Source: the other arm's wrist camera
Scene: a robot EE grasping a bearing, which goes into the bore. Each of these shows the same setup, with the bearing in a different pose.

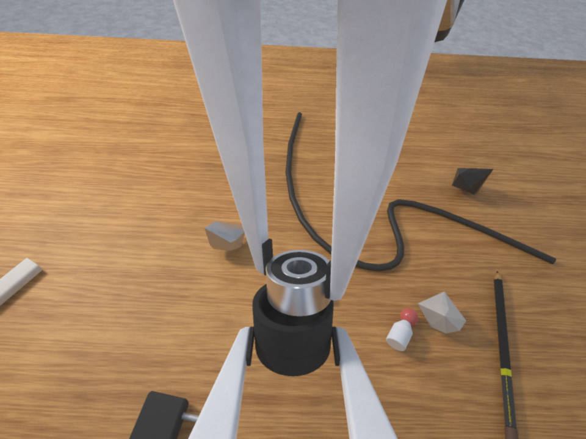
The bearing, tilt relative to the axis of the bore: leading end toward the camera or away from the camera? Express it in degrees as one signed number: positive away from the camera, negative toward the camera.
-1
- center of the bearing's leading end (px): (299, 293)
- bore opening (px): (293, 300)

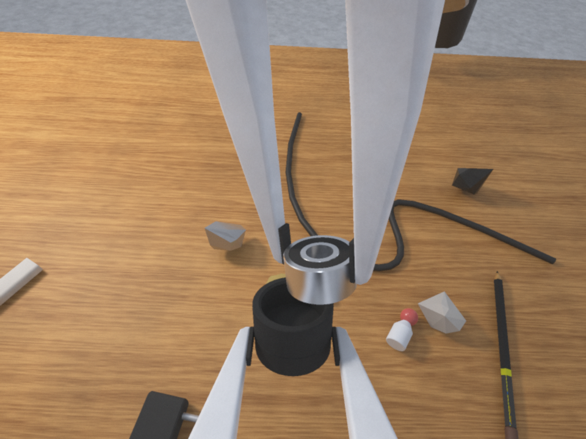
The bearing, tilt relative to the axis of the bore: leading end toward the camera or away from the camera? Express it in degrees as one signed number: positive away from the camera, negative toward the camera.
-3
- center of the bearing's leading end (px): (321, 281)
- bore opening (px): (293, 300)
